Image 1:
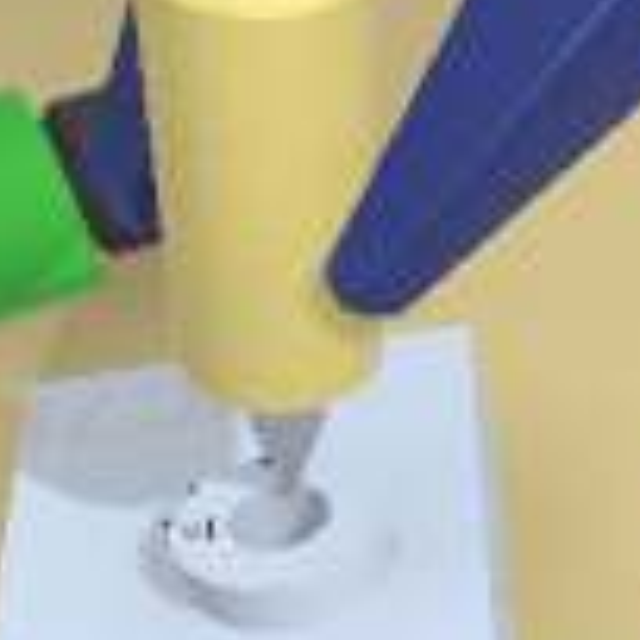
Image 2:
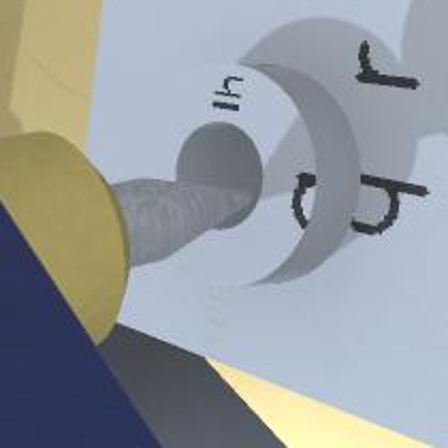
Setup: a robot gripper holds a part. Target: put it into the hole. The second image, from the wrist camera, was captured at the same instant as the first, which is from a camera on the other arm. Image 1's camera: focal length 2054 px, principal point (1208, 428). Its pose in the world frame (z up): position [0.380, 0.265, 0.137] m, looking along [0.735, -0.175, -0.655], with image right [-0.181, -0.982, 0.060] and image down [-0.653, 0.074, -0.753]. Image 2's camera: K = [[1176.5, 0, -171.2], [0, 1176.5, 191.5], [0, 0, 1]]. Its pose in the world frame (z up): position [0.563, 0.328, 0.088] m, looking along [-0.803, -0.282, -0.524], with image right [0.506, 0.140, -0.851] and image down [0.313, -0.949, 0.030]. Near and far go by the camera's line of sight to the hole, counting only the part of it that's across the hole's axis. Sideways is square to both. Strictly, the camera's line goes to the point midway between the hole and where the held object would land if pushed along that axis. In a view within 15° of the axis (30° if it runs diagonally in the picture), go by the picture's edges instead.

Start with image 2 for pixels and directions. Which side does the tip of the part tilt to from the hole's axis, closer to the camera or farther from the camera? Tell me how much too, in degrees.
Closer, 8.8 degrees
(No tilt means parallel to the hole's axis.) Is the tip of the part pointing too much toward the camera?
Yes
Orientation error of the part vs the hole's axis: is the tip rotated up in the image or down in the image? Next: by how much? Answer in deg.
Up, 8.0 degrees
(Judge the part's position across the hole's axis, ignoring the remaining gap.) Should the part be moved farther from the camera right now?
Yes
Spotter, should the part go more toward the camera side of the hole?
No
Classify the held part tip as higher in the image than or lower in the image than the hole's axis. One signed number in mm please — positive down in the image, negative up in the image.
2
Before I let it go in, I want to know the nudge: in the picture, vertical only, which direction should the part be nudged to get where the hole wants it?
Up
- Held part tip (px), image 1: (291, 487)
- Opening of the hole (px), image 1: (278, 516)
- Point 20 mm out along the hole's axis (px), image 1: (214, 319)
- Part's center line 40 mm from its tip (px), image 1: (263, 91)
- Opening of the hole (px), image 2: (217, 175)
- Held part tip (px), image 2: (247, 197)
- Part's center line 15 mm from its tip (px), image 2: (68, 237)
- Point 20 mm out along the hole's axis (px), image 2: (0, 183)
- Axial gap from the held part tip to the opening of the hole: 0 mm
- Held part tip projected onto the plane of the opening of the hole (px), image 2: (250, 197)
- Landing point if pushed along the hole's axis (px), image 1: (292, 489)
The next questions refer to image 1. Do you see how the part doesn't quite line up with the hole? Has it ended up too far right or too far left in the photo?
It's ended up too far right.
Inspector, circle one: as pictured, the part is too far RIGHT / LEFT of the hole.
Right
